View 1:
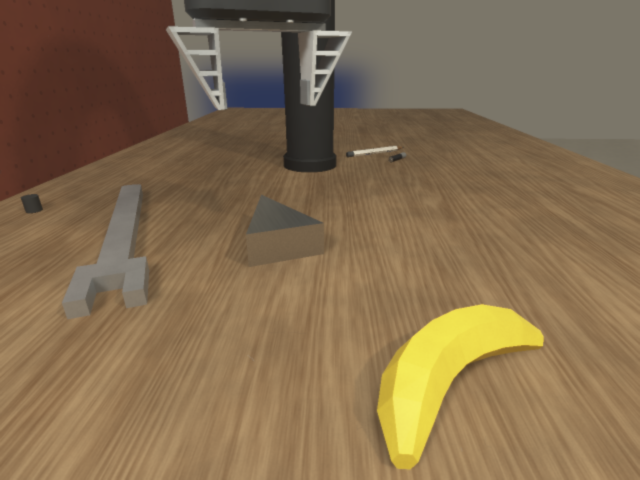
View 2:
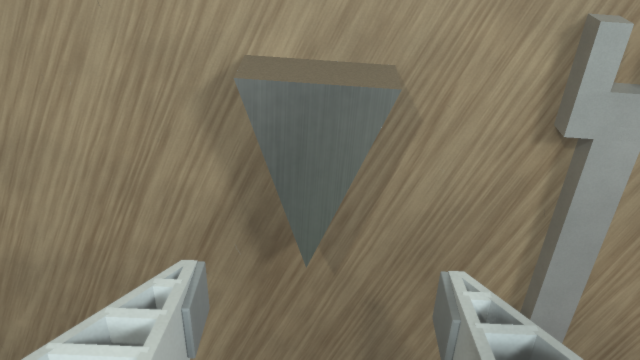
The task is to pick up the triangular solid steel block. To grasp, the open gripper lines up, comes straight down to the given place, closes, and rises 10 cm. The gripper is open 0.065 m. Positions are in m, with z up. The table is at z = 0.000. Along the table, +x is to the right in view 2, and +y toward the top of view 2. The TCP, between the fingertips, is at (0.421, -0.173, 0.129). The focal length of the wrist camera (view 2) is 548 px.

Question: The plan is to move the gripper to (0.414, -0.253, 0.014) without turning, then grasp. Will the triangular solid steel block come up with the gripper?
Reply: No.

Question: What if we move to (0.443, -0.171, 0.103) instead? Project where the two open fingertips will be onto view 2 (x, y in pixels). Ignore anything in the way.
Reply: (292, 227) and (493, 236)
